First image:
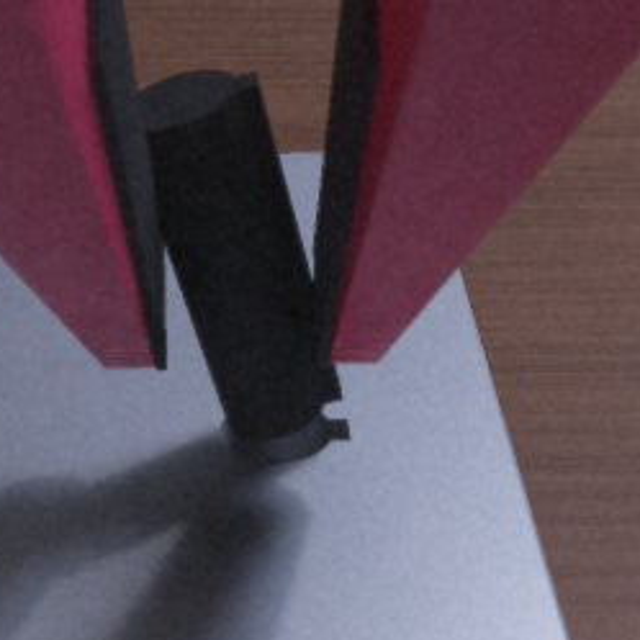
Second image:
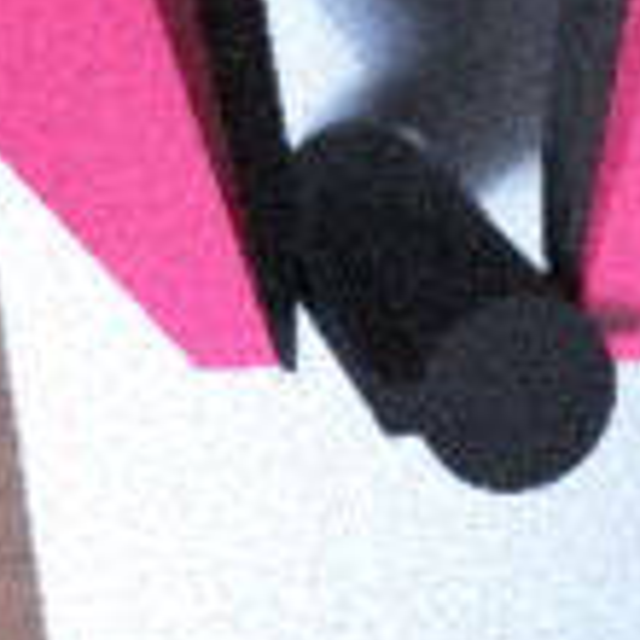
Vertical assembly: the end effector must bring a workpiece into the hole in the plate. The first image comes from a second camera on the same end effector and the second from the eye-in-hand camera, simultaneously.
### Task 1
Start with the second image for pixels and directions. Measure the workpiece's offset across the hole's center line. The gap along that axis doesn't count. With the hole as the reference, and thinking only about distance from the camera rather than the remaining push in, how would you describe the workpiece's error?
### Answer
Closer to the camera than the target
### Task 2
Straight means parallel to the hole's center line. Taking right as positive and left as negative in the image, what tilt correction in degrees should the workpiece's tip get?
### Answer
14°
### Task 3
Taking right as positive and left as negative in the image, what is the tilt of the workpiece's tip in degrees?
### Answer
-14°
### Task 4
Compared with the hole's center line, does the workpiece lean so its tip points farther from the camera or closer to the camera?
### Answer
Farther
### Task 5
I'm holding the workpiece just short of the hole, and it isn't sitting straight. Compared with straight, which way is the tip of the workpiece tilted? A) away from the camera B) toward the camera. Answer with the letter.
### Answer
A
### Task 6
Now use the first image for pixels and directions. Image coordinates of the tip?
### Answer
[276, 407]
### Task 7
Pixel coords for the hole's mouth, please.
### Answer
[276, 430]
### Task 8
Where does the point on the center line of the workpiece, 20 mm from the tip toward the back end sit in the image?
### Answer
[200, 167]
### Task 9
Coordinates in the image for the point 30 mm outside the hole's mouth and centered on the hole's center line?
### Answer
[275, 30]
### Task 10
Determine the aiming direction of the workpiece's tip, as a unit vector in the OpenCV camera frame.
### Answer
[0.24, 0.68, 0.69]
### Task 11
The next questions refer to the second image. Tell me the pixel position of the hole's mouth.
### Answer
[365, 209]
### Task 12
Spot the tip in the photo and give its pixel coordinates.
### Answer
[365, 210]
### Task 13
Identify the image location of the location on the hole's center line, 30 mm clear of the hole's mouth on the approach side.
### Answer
[352, 496]
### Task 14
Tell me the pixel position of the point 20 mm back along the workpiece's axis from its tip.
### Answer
[483, 354]
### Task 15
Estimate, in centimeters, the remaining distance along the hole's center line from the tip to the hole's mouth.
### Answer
0.26 cm
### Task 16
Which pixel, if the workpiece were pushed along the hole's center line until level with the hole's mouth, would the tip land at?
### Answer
[365, 191]
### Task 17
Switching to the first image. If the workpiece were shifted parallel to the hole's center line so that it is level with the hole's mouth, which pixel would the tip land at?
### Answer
[276, 436]
